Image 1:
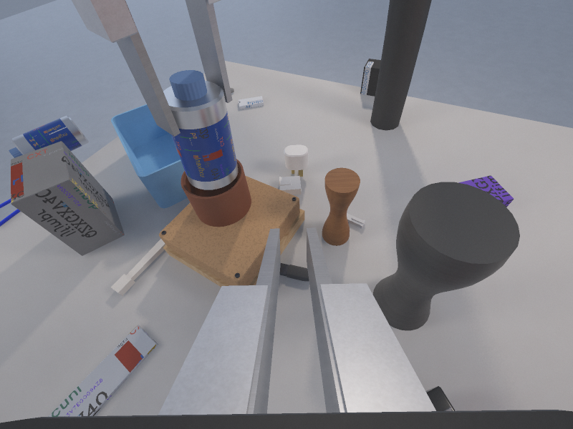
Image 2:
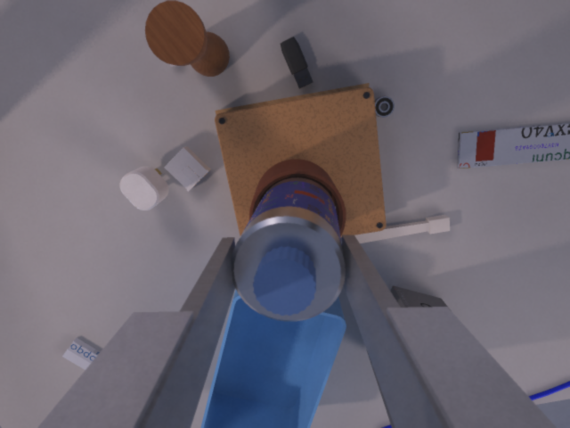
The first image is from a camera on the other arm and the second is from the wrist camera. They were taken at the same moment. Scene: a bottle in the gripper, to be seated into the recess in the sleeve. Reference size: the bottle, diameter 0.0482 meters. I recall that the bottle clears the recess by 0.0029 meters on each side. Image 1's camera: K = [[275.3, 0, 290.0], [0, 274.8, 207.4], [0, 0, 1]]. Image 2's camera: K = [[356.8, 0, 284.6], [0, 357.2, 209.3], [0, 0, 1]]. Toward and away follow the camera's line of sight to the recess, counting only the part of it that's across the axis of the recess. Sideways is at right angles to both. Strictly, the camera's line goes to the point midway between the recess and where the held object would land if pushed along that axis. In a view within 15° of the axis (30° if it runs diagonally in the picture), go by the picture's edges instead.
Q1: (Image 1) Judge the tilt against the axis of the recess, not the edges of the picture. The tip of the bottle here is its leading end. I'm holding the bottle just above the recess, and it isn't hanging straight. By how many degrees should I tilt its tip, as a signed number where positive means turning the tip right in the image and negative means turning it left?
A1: 4°
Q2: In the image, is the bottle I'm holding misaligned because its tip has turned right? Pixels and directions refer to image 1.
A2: No
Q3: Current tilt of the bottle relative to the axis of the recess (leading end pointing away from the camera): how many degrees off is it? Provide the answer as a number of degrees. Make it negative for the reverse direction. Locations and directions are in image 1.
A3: -2
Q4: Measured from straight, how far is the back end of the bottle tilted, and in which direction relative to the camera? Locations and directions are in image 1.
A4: 2°, away from the camera
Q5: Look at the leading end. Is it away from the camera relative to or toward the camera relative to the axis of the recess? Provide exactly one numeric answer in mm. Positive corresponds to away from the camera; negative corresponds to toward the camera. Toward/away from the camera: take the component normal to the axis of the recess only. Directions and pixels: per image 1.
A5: -2.8
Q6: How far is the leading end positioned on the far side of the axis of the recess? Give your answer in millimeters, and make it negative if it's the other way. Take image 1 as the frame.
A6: -2.8
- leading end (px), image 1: (213, 174)
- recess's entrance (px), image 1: (212, 174)
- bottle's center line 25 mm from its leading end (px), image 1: (207, 153)
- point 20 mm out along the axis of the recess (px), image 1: (206, 159)
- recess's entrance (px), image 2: (297, 218)
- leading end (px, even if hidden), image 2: (297, 214)
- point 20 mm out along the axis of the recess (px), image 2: (298, 229)
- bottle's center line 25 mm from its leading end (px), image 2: (295, 228)
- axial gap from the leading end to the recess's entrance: 2.6 mm
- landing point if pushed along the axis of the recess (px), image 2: (297, 213)
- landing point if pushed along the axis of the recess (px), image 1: (214, 175)
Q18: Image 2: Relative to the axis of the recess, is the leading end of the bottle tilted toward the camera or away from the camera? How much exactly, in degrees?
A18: 1° away
